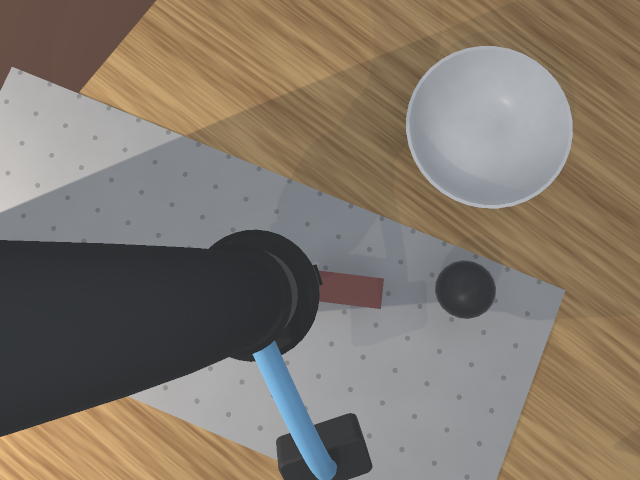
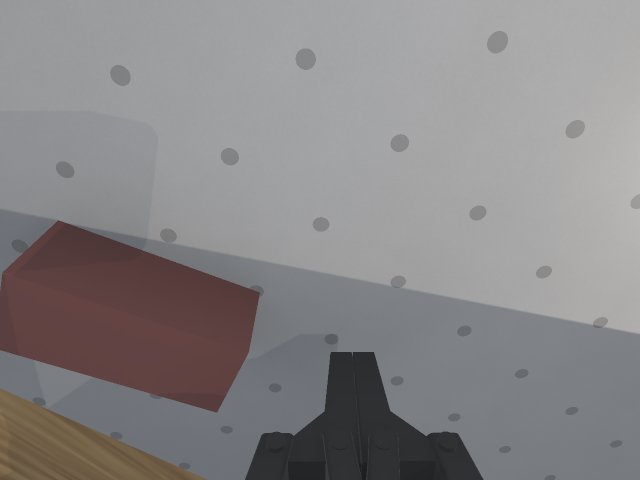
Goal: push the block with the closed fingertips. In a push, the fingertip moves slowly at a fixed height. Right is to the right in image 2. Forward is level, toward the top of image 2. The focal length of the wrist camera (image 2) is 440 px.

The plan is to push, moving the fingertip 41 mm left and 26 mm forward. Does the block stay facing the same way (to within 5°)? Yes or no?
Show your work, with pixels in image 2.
The push goes from (351, 374) to (208, 309).
In image 2, it goes mostly left.
The center of mass is at (138, 317). Projected to the push's height, it's at (134, 326).
The push's line passes above the center of mass.
Pushing left, above the center of mass, turns it counterclockwise.
Answer: No

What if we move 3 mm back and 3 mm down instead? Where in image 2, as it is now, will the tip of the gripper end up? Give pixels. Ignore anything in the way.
(350, 373)

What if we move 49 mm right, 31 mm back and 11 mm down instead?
(478, 411)

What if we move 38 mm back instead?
(347, 449)

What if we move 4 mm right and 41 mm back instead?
(357, 454)

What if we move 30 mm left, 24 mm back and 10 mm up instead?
(257, 453)

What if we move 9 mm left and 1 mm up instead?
(323, 377)
